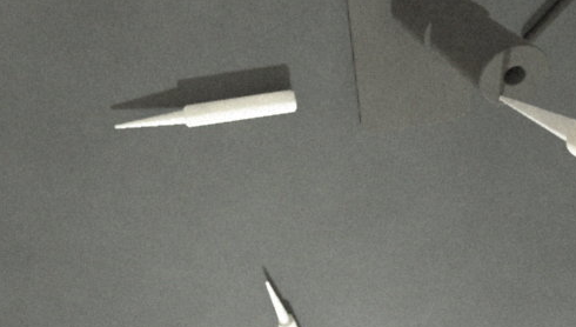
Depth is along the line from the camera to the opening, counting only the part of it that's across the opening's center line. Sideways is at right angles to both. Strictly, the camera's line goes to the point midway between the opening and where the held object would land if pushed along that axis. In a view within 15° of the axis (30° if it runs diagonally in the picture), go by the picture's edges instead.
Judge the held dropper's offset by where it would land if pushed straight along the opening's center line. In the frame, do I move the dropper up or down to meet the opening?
up
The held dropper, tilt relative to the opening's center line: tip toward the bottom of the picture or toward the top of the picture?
Down
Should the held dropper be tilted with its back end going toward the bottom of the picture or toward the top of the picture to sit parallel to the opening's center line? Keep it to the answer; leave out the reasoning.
Down
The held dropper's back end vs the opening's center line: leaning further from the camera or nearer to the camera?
Nearer
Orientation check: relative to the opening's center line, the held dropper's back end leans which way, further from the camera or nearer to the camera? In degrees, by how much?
8 deg nearer
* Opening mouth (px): x=514, y=75
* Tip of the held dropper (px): x=501, y=97
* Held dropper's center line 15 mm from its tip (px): x=533, y=112
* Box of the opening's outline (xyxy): [503, 65, 526, 85]
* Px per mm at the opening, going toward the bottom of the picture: 3.6
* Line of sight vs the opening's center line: 41 deg
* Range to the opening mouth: 18.1 cm
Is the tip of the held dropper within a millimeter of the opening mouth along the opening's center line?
Yes
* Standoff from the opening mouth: 0.3 mm
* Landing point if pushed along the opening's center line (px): x=500, y=97
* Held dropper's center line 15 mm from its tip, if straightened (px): x=531, y=123
